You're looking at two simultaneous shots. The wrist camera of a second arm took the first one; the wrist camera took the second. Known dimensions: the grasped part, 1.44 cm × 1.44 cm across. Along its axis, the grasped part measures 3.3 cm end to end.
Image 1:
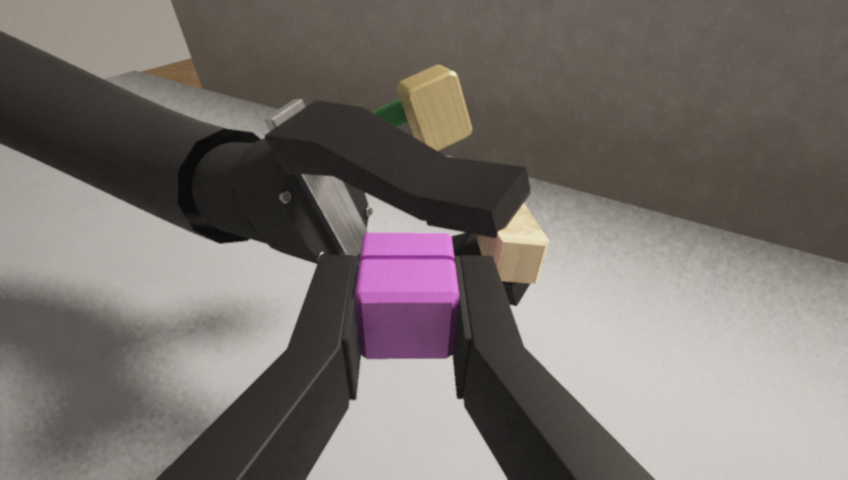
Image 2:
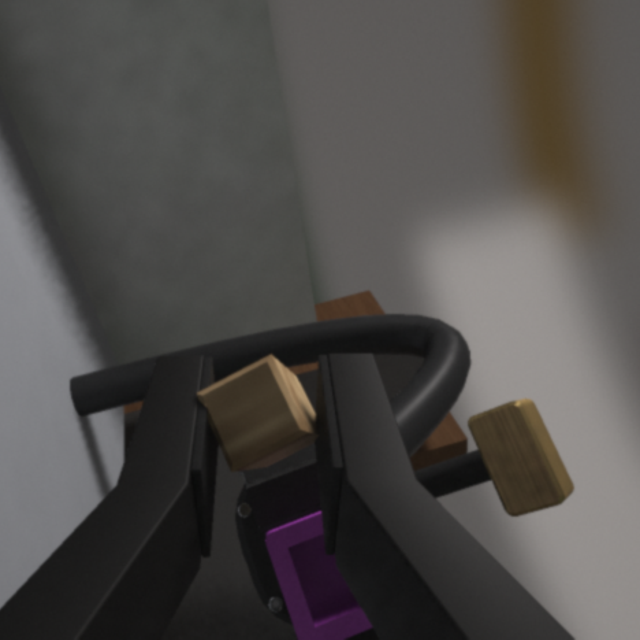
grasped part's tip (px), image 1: [519, 262]
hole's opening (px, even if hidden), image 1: [407, 266]
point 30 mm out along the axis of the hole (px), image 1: [407, 207]
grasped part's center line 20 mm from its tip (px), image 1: [505, 233]
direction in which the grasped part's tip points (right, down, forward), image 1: [0.04, 0.44, -0.90]
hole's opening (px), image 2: [336, 572]
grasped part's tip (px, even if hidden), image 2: [282, 421]
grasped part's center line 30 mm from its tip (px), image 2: [254, 413]
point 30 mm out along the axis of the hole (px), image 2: [358, 596]
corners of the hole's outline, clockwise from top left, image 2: [287, 547], [357, 520], [387, 597], [315, 627]
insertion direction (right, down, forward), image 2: [-0.01, 0.30, 0.95]
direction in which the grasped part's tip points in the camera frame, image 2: [0.18, 0.23, 0.96]
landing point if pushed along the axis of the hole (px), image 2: [282, 422]
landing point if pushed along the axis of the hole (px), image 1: [521, 266]

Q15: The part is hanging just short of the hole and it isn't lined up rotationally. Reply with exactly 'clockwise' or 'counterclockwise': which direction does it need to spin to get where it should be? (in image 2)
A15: clockwise

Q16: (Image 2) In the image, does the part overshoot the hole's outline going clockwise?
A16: No.

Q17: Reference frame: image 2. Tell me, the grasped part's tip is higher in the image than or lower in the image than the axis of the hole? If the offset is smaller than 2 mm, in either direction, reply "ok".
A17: higher

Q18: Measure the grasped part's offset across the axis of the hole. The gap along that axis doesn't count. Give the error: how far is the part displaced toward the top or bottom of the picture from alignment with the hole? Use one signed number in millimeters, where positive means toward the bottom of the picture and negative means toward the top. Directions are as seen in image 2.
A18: -31 mm

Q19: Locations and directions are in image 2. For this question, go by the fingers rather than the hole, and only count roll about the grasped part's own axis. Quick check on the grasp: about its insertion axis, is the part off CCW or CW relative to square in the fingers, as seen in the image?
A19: CCW

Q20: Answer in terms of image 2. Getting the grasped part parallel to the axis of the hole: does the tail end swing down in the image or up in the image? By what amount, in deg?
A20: up, 4°

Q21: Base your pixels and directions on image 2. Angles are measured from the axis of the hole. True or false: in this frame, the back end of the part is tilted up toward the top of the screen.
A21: False

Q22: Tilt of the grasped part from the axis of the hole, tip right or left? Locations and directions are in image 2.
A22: right

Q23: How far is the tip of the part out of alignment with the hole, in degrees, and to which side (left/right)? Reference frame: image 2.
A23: 11 degrees, right

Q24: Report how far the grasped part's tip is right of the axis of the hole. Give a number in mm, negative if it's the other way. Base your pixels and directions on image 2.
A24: -11

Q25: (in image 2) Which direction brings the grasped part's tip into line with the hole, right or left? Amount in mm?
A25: right, 11 mm

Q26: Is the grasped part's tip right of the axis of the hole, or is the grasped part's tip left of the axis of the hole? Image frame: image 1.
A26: right

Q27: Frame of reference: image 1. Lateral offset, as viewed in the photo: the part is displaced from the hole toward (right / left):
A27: Right

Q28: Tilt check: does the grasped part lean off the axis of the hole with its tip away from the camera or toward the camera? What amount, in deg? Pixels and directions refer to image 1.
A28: toward, 11°

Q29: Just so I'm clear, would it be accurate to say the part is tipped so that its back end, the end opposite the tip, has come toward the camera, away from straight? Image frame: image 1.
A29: No
